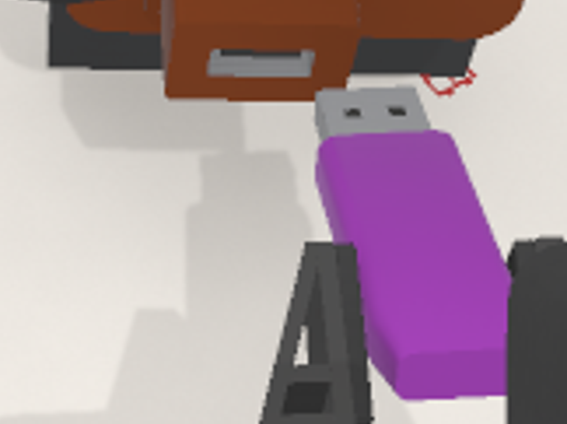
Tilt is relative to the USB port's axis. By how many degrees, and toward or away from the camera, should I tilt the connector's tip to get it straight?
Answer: 19 degrees, toward the camera.

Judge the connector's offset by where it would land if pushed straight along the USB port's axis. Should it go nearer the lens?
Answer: Yes

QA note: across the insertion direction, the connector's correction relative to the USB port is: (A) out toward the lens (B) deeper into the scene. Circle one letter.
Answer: A

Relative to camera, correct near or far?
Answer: Near

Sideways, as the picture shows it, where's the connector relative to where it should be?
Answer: Too far right

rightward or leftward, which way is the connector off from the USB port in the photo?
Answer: rightward

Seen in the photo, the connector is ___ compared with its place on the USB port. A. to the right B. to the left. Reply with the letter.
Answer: A

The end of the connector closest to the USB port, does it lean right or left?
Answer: It leans left.

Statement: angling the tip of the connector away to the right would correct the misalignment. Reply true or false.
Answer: true
